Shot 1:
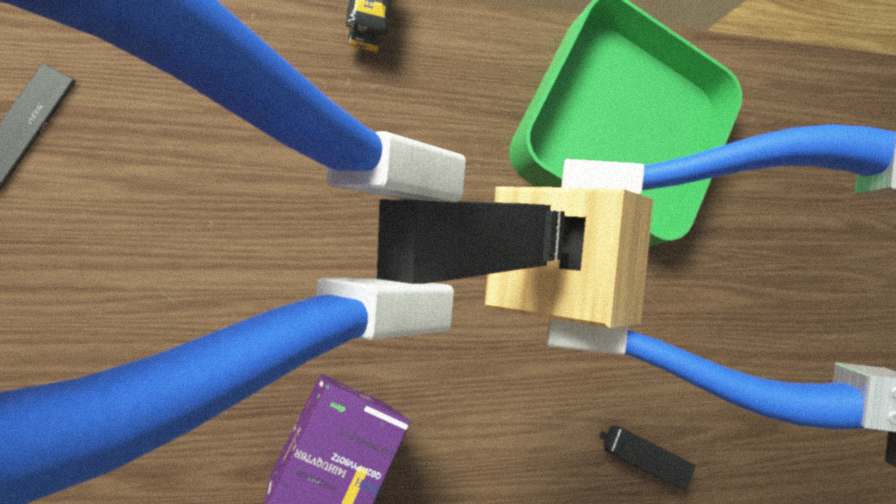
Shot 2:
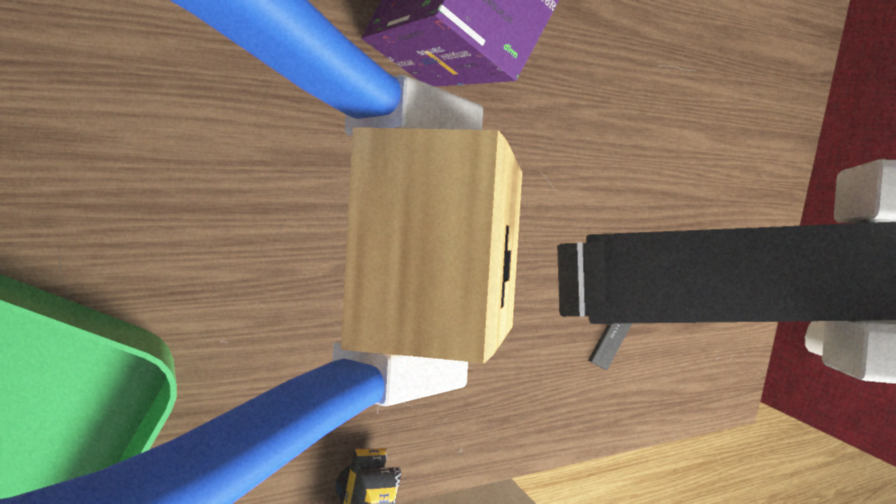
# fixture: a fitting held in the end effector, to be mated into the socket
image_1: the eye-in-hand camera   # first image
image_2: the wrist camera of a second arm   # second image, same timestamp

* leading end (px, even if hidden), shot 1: (542,233)
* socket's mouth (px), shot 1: (558,242)
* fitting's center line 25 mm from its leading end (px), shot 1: (501,235)
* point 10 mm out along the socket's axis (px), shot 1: (544,240)
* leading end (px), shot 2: (558,279)
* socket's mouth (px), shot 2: (507,266)
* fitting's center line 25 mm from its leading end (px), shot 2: (678,276)
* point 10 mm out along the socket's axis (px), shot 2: (552,269)
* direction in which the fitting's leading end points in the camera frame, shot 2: [-0.98, 0.03, 0.20]
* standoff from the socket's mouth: 11.5 mm
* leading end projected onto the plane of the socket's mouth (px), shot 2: (506,275)
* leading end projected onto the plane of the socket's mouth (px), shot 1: (558,235)
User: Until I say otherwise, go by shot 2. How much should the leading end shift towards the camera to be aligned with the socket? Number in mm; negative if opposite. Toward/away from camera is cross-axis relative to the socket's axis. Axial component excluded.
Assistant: +0.2
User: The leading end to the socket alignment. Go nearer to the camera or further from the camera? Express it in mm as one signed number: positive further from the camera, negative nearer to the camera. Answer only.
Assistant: -0.2
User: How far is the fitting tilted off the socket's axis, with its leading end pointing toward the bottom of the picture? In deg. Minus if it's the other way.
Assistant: +6
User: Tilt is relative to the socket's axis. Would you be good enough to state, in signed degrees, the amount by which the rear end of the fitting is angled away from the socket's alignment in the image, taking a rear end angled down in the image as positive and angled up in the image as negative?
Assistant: -6°
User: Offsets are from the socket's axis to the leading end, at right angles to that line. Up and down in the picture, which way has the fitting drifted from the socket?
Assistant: Down
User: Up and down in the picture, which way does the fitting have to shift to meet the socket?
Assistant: Up
